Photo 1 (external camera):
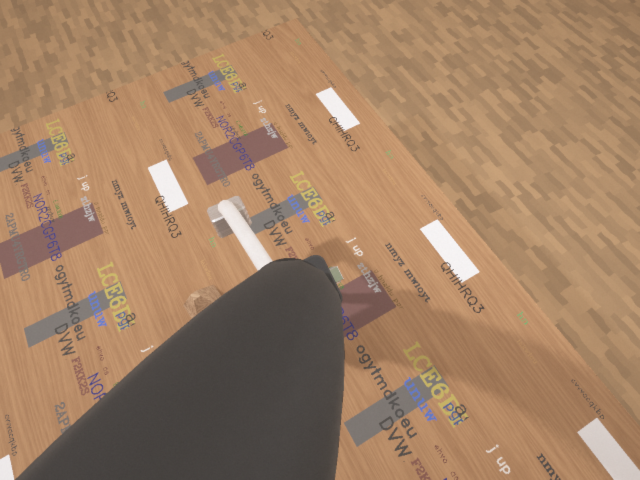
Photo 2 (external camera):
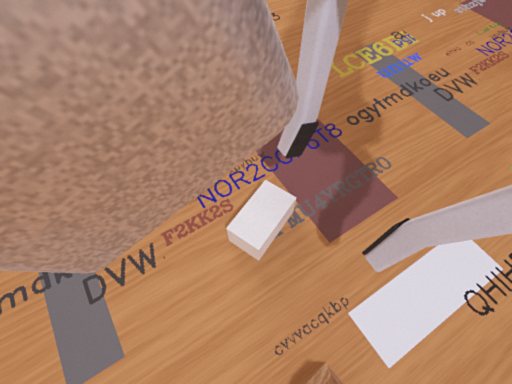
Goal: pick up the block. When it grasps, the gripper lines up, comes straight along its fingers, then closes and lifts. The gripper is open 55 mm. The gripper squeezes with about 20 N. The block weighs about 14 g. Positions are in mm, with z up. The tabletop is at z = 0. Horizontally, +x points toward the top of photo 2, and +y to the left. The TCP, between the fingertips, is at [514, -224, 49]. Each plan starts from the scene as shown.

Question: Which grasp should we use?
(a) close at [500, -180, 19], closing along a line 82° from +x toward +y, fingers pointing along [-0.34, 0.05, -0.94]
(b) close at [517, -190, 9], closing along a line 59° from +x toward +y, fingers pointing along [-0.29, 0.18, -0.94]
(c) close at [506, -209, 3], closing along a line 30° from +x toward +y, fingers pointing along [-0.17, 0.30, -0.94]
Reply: (b)

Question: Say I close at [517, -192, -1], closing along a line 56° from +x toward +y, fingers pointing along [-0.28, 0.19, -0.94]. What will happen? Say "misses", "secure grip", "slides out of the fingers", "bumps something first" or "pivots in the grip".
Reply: bumps something first

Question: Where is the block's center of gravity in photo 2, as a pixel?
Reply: [262, 219]

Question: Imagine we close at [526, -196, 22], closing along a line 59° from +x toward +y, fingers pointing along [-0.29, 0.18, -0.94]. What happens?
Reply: The fingers miss it, and close on air.

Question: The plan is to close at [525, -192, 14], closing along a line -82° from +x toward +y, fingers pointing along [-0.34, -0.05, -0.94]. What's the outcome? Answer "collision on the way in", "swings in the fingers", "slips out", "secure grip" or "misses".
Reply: secure grip

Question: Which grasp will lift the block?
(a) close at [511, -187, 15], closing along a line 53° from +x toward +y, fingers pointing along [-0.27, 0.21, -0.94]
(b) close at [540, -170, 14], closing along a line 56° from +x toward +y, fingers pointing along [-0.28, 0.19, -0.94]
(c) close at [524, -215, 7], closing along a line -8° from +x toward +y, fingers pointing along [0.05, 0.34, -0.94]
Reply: (a)
